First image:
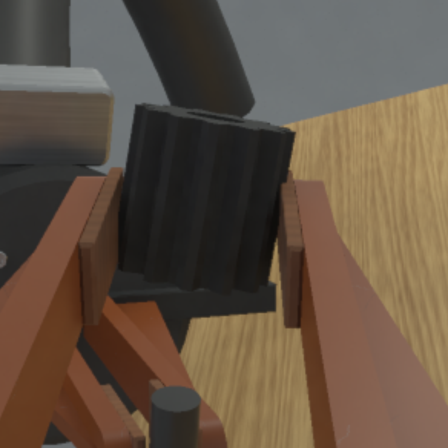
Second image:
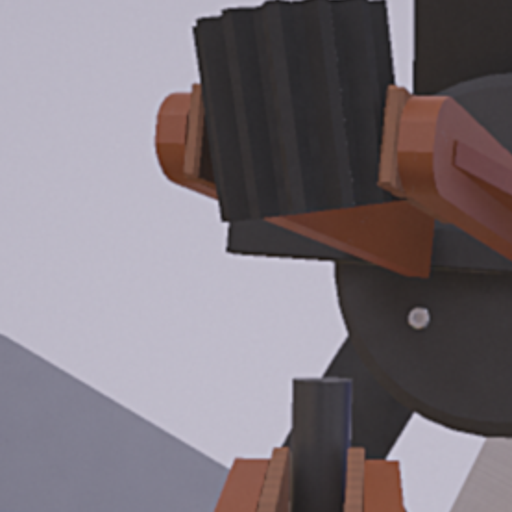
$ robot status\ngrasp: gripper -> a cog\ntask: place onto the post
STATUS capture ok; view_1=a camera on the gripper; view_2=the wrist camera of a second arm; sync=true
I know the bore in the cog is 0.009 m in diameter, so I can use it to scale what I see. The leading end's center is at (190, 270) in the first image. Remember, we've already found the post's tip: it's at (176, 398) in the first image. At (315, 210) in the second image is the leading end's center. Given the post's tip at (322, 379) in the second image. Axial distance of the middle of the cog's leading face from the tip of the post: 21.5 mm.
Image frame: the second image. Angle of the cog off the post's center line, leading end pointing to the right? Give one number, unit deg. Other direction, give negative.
9
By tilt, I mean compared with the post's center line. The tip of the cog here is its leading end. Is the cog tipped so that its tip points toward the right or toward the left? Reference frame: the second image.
Its tip points toward the right.
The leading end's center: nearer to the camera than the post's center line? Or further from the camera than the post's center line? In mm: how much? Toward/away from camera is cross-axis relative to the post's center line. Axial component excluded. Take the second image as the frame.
nearer, 0.6 mm
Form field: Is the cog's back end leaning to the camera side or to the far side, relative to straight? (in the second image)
The back end leans 6° to the camera side.
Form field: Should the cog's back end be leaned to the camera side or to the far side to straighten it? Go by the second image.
The back end should be leaned 6° to the far side.
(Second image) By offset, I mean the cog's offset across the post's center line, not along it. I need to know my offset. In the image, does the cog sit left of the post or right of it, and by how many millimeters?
Left of it, 1.3 mm
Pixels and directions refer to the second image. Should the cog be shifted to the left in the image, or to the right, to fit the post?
It should be shifted to the right.
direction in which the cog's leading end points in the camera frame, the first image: [-0.17, 0.98, 0.13]
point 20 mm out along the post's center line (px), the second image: (325, 223)
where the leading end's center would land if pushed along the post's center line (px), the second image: (312, 379)
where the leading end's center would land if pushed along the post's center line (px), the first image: (182, 395)
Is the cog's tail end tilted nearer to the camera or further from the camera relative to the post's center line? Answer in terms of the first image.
further
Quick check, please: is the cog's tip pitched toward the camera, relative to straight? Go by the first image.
Yes
